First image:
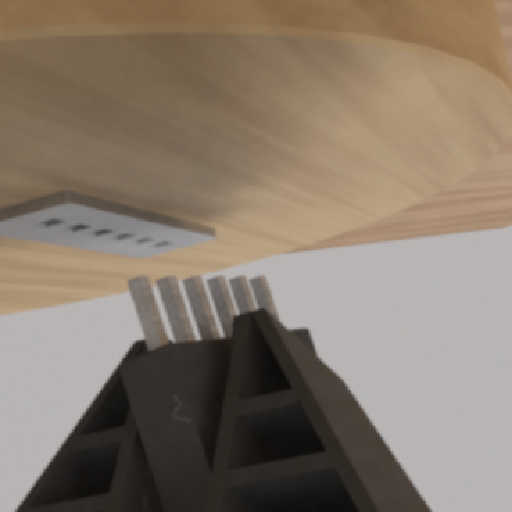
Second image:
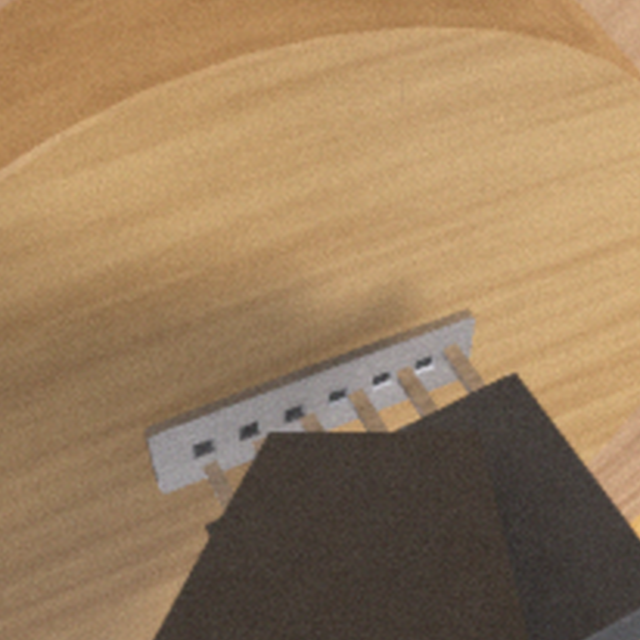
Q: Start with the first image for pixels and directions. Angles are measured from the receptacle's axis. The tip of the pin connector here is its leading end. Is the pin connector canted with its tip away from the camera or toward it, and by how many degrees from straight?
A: Tip away from the camera, 2°

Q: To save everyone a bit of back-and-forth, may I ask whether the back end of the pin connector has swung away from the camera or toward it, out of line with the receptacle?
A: Toward

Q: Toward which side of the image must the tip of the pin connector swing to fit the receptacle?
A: Right

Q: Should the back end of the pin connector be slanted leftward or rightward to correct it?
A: It should be slanted leftward.

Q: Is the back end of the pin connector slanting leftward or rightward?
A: It slants rightward.

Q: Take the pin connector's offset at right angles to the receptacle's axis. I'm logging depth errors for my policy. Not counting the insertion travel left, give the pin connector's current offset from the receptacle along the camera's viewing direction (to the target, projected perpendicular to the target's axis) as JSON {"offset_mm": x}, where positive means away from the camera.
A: {"offset_mm": -5.8}

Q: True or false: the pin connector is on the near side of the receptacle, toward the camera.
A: True

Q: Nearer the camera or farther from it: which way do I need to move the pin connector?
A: Farther from it.

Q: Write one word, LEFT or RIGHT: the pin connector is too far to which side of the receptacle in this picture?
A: RIGHT

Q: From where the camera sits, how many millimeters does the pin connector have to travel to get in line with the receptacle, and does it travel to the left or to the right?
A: 8.9 mm, to the left

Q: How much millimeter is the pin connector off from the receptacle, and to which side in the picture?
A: 8.9 mm to the right
